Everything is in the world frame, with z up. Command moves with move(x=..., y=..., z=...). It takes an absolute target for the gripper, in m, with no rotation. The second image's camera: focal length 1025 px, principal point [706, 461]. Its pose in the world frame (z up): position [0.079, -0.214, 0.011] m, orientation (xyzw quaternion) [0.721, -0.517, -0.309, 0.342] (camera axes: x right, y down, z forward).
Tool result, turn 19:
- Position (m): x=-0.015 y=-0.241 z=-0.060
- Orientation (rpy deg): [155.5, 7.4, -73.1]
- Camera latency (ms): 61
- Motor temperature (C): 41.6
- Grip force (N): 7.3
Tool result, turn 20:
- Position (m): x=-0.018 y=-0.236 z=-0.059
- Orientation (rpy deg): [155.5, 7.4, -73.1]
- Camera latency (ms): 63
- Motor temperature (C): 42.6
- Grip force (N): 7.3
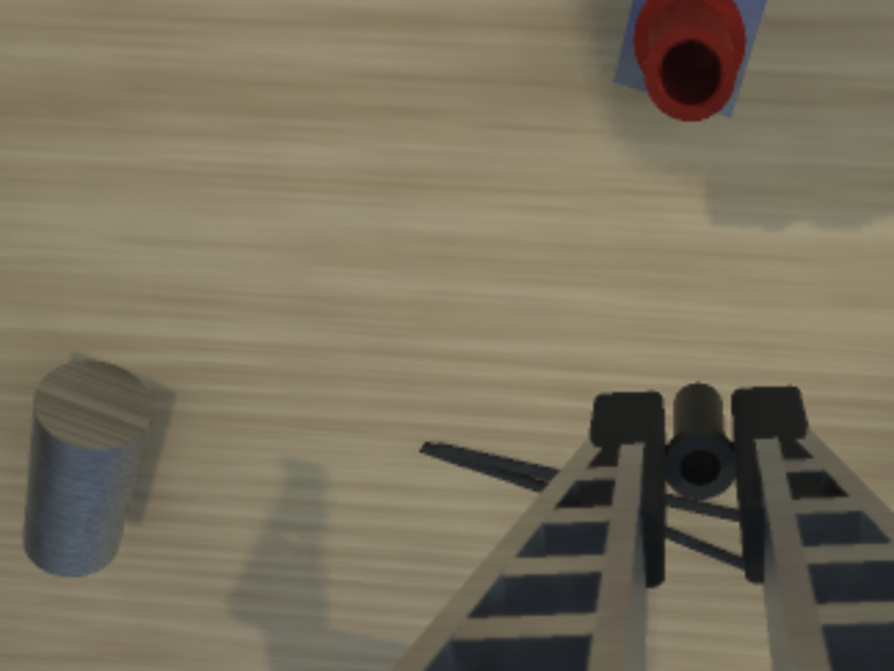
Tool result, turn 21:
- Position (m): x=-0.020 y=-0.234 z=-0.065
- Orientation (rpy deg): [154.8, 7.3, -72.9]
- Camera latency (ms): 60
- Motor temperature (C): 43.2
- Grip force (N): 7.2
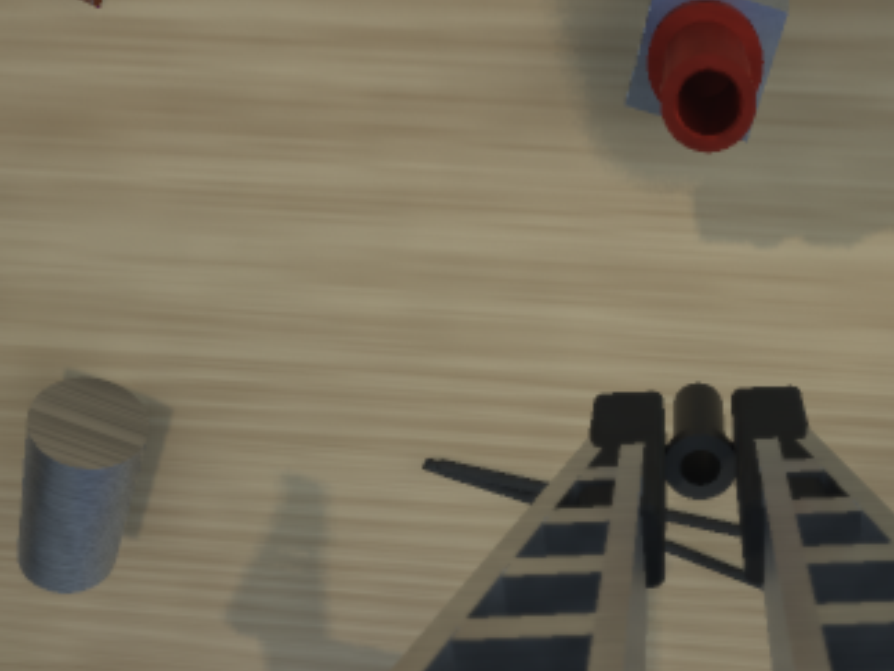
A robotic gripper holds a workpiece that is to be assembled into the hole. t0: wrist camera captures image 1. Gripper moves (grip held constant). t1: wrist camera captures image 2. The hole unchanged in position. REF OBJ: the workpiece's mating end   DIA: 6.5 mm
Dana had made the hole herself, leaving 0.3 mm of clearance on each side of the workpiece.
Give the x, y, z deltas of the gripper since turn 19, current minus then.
x=-0.005 y=0.007 z=-0.005

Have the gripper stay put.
move(x=-0.020, y=-0.234, z=-0.065)
